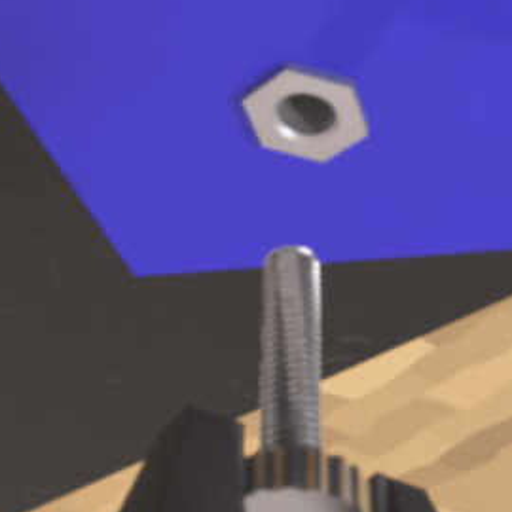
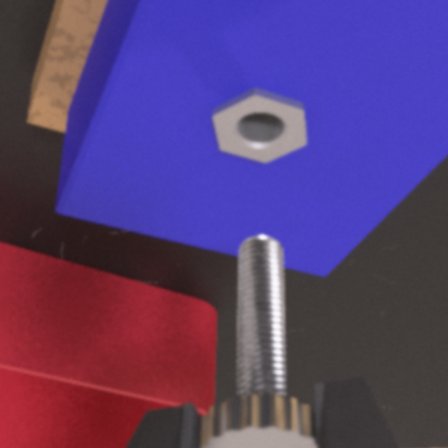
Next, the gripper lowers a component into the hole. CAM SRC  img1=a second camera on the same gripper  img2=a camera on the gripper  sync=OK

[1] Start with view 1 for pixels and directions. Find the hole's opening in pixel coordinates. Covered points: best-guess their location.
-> (305, 118)
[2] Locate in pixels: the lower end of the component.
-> (291, 263)
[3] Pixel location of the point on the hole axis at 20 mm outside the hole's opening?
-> (287, 222)
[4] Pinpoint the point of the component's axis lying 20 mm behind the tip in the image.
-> (290, 378)
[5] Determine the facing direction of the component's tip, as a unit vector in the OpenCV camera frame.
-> [0.00, -0.83, 0.56]
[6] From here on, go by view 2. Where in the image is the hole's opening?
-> (260, 130)
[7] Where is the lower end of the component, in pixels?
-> (260, 249)
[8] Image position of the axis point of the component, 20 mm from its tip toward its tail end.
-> (261, 340)
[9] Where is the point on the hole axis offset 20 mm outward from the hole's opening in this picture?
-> (260, 217)
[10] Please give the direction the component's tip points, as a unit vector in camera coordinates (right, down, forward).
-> [0.00, -0.83, 0.56]
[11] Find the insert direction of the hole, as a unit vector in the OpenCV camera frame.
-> [0.00, -0.91, 0.41]
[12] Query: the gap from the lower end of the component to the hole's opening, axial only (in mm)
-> 28.0 mm
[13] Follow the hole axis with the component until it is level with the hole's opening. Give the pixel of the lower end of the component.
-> (261, 124)
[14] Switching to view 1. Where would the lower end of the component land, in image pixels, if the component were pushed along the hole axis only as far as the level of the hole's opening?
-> (315, 114)
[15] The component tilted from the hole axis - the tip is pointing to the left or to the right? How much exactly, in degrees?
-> Left, 7 degrees
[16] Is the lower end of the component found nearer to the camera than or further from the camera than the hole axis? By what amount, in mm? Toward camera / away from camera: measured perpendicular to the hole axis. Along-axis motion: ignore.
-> Nearer, 1.3 mm
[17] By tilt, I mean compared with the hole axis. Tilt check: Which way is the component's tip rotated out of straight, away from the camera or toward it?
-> The tip is rotated 7° away from the camera.
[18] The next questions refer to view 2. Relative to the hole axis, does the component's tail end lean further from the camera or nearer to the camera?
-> Nearer
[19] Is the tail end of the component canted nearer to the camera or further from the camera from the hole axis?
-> Nearer
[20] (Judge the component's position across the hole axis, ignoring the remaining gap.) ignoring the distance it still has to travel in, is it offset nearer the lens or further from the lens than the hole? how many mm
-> nearer the lens, 1.9 mm
